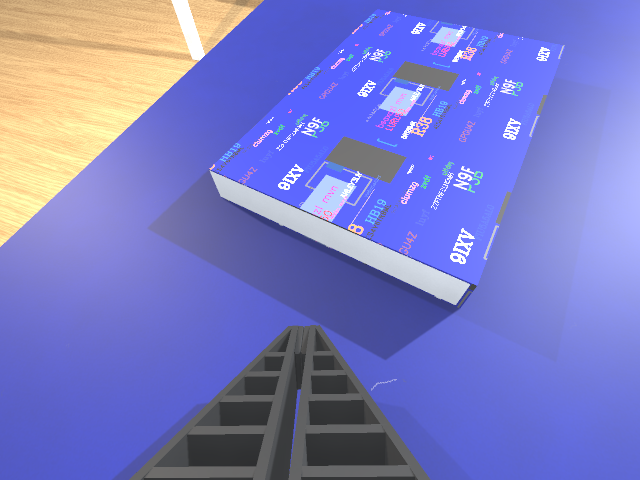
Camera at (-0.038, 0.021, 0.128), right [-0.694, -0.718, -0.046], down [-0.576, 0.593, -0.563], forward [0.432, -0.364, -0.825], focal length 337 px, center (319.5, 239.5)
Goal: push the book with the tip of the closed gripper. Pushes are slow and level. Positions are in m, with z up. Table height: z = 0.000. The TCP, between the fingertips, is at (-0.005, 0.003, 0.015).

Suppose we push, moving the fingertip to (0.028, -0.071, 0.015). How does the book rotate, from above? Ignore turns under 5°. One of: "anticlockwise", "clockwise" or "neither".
neither

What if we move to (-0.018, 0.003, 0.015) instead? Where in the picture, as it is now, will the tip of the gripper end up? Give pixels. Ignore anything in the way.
(333, 372)

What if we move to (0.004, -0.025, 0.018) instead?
(343, 268)

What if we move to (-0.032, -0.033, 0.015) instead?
(438, 323)
